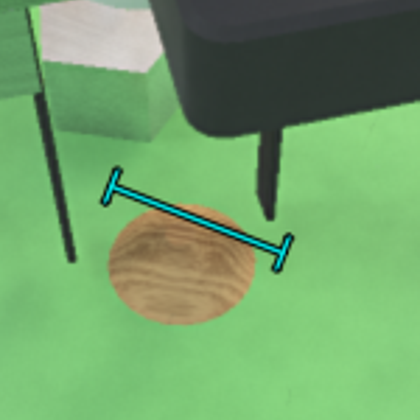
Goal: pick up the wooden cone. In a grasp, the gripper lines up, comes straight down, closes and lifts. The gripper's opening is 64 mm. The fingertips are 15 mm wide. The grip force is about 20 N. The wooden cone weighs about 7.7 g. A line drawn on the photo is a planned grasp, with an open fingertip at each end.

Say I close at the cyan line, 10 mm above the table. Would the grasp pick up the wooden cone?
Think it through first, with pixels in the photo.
Open fingertips: (111, 186) and (282, 253)
Way in: clear.
The fingers overlap it by 6 mm from their tips.
They meet a corner or a slope.
That's too steep for friction to hold.
Answer: No
